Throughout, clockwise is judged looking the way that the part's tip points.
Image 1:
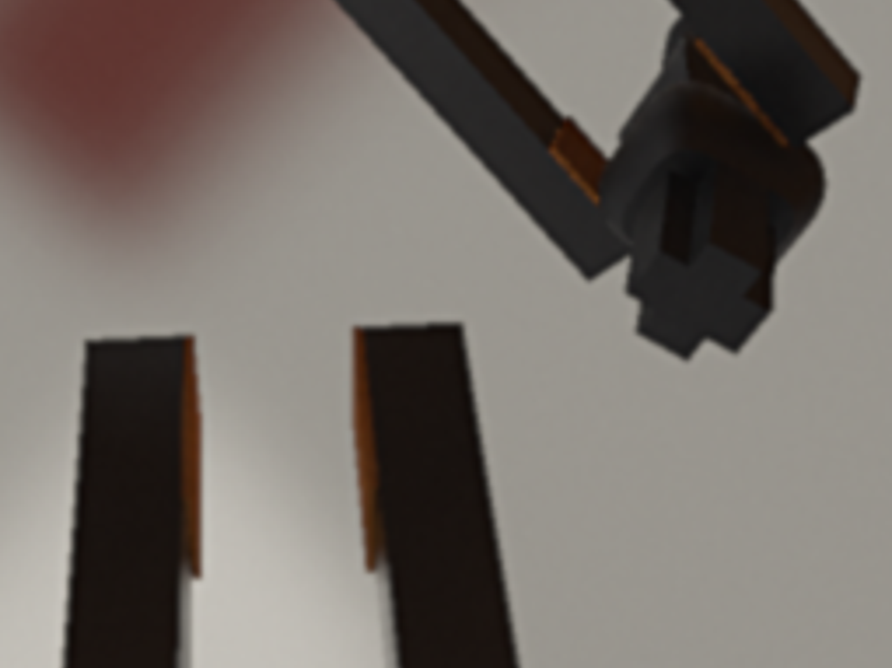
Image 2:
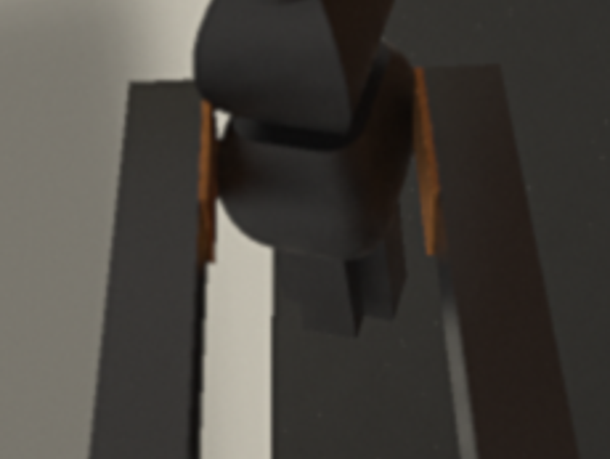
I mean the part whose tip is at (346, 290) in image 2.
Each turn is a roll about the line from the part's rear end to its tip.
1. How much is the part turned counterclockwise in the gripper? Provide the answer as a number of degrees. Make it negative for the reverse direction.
-19
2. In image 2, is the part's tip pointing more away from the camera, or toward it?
away
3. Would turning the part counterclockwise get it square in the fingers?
yes
